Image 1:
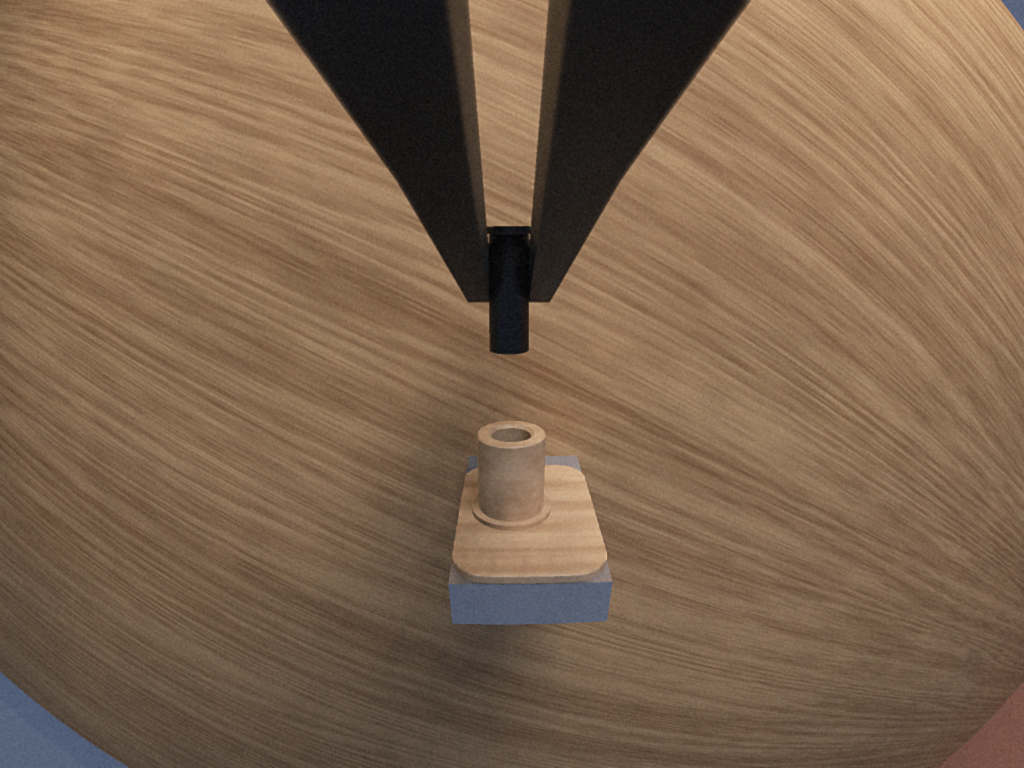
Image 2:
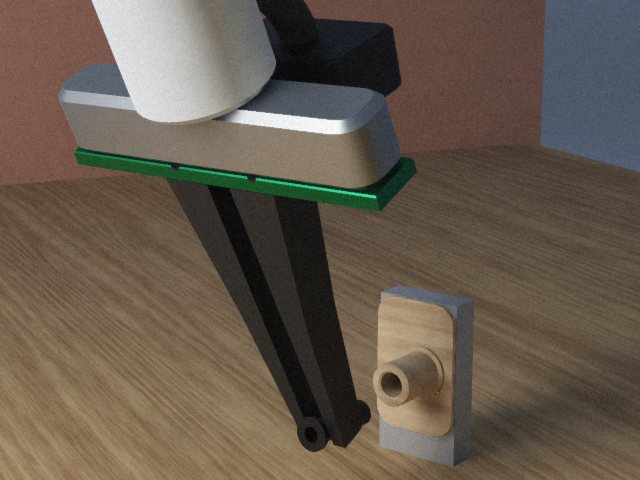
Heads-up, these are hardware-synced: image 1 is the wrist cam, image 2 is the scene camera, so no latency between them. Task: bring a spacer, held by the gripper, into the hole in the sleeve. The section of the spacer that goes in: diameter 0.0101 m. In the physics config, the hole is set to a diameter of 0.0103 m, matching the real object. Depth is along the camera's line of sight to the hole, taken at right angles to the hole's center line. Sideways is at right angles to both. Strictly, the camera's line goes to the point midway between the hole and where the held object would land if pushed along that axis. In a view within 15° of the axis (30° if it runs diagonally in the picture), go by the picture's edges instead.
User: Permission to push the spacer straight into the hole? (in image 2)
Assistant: No. Shift the spacer 4.9 mm up in the image and 2.4 mm toward the camera. Then slide it straight in.

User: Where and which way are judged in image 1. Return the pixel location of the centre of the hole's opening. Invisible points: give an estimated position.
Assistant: [511, 432]

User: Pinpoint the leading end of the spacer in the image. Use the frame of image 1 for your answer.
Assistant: [509, 349]

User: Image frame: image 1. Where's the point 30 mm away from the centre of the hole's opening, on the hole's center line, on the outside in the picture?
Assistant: [510, 317]

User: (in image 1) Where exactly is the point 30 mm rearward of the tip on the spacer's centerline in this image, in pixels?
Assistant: [508, 231]

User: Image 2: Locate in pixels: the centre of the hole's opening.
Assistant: [390, 385]

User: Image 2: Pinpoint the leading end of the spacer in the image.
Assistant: [360, 412]

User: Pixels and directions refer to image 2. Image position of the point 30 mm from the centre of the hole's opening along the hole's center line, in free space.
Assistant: [345, 405]

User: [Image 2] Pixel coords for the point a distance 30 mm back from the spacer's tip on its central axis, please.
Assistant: [313, 433]

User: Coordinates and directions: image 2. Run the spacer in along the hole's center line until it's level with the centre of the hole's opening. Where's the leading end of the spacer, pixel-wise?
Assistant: [391, 398]

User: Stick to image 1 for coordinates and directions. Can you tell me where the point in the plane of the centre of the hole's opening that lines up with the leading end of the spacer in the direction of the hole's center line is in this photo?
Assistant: [509, 425]
